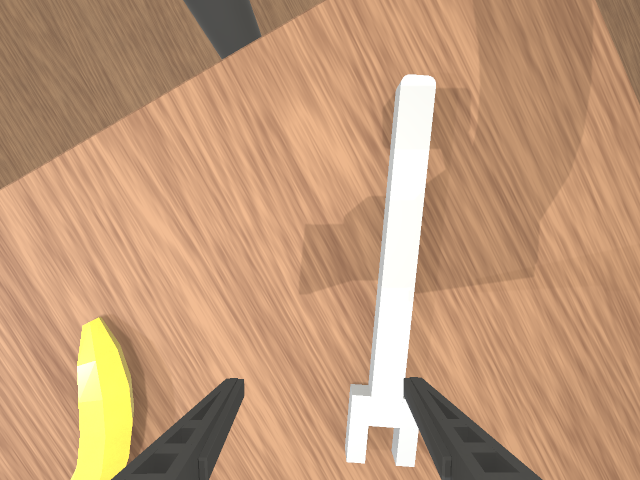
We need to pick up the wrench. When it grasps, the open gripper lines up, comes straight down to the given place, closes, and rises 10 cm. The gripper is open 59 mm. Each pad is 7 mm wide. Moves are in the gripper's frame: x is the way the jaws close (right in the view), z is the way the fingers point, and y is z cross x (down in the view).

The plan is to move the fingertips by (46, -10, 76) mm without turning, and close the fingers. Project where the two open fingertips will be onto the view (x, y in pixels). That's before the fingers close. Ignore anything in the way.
(348, 298) and (442, 297)

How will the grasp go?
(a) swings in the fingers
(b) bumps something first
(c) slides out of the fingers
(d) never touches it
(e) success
e
